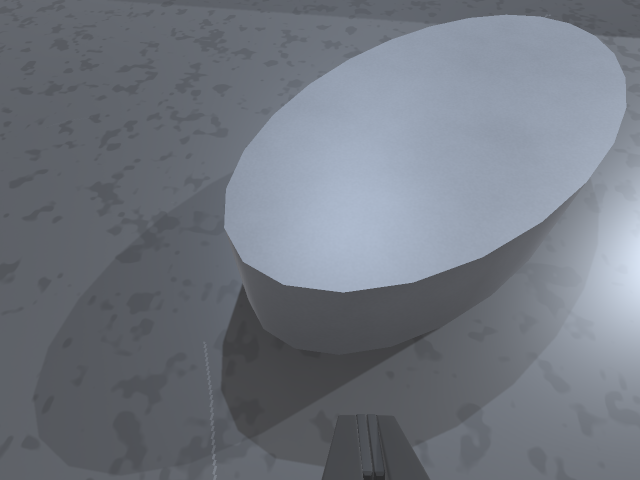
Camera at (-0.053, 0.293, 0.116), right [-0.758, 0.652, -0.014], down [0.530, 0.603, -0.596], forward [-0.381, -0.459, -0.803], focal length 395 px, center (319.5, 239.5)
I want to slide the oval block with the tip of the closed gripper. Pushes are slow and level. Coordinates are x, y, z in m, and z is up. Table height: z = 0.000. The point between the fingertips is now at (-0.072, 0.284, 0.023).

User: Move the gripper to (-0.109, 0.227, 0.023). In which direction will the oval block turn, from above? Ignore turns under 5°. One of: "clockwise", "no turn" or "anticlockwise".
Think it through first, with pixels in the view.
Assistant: The push goes from (365, 423) to (322, 194).
In the view, it goes mostly up.
The center of mass is at (436, 156). Projected to the push's height, it's at (439, 147).
The push's line passes left of the center of mass.
Pushing up, left of the center of mass, turns it clockwise.
Answer: clockwise

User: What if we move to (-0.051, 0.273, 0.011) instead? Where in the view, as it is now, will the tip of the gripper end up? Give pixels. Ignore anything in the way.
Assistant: (261, 460)

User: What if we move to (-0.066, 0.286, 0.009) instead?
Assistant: (347, 459)
